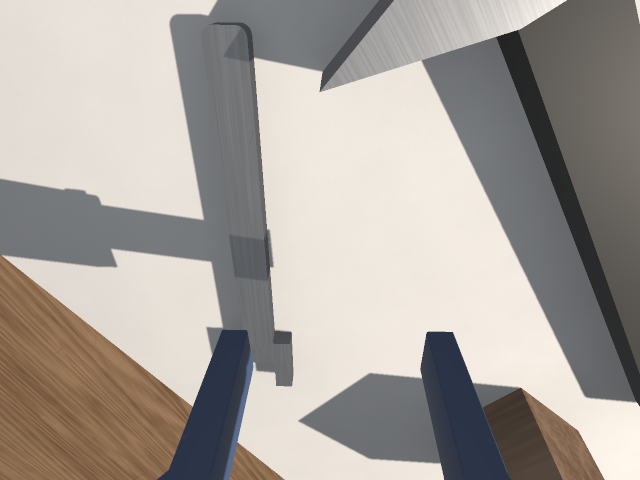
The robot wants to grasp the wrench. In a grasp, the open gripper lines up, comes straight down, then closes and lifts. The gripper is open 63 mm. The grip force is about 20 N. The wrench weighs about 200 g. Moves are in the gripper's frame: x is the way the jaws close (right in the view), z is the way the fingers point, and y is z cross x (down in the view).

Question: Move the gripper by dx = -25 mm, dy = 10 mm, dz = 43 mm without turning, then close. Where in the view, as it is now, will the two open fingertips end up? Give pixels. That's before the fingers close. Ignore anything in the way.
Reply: [216, 293] and [349, 294]

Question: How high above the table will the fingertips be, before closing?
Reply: 5 mm

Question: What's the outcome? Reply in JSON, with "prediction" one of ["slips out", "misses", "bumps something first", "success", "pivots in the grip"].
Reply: {"prediction": "success"}

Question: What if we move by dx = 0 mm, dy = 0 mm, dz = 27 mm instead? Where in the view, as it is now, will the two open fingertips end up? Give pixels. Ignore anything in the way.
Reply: [261, 301] and [411, 301]

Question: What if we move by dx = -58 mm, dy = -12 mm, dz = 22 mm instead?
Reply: [114, 285] and [269, 286]
